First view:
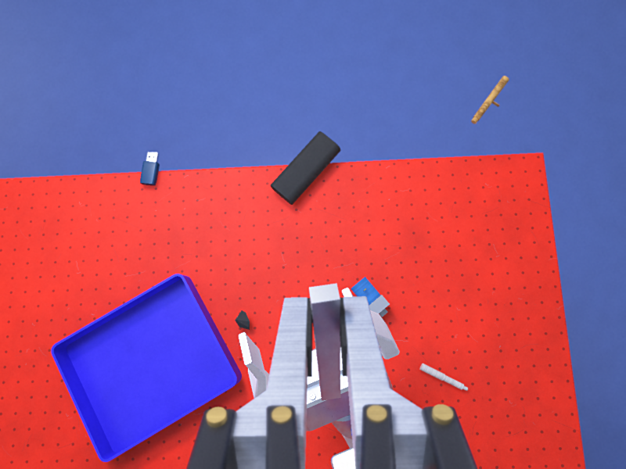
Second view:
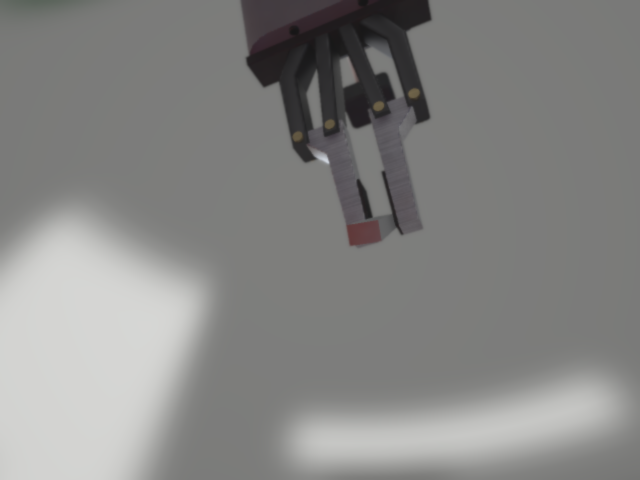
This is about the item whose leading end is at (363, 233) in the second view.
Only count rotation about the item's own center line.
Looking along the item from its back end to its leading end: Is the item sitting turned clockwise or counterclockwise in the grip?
counterclockwise
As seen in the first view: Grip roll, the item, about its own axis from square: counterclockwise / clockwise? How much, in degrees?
counterclockwise, 8°
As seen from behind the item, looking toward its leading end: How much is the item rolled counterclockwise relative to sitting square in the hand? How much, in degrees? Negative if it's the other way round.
8
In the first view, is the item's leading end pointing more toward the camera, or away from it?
away
